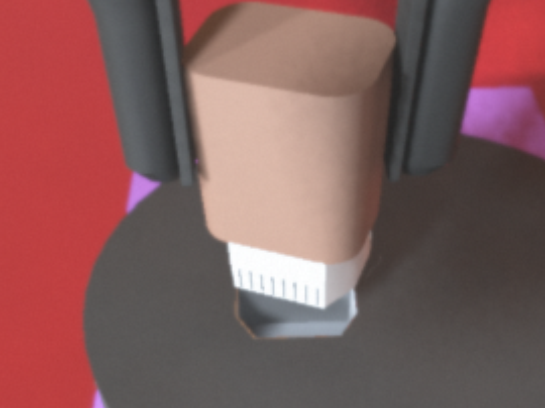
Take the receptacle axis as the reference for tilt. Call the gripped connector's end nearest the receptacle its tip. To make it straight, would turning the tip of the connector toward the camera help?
Yes

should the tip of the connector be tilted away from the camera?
no

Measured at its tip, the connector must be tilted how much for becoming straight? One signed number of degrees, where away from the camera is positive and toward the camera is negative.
-4.5°

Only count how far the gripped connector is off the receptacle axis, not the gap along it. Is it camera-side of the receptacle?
Yes.

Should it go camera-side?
No.

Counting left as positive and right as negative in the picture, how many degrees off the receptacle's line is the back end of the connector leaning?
1.8°

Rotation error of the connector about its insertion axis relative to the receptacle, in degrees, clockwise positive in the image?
+22.4
